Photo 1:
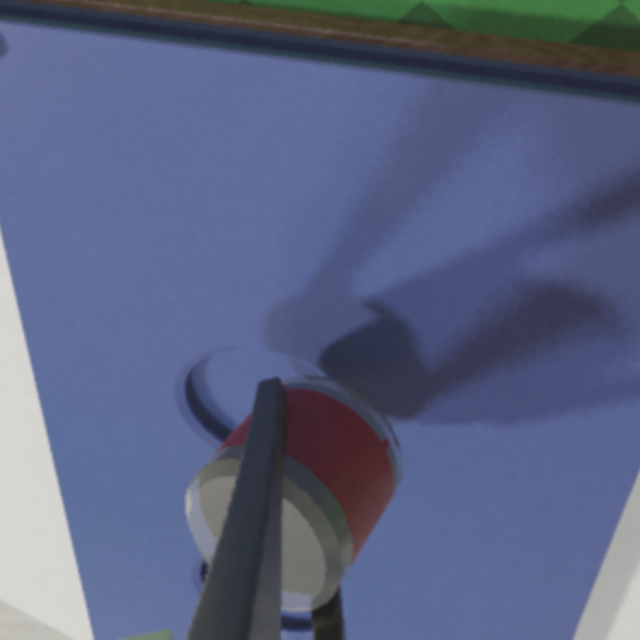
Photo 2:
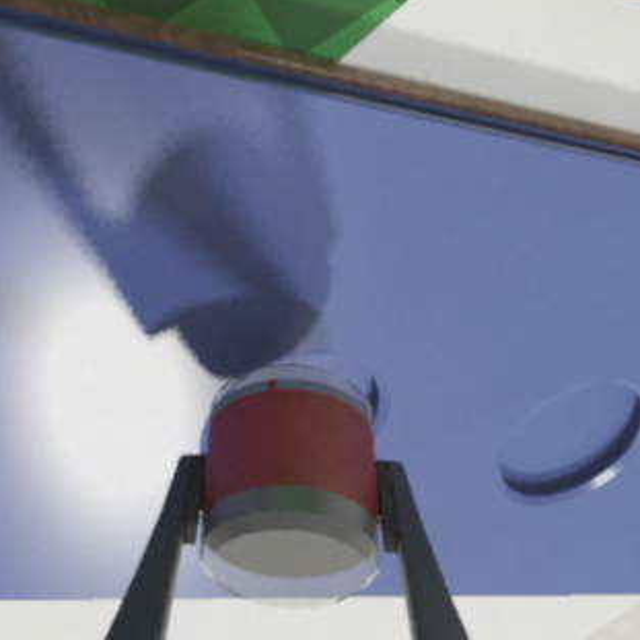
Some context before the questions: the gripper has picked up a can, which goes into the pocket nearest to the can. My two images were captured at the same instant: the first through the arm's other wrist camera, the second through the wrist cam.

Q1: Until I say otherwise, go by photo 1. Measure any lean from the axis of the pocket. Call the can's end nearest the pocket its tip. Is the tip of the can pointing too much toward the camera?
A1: No

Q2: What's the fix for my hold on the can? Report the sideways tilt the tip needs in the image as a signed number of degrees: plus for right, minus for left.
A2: -16°

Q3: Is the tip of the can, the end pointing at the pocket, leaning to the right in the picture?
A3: Yes

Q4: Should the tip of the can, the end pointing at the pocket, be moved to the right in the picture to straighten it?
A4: No

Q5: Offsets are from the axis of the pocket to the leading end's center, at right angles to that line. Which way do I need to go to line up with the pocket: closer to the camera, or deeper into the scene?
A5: Deeper into the scene.

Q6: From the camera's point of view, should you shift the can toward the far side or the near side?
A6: The far side

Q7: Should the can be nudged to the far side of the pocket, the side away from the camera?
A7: Yes

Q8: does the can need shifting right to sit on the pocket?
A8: no
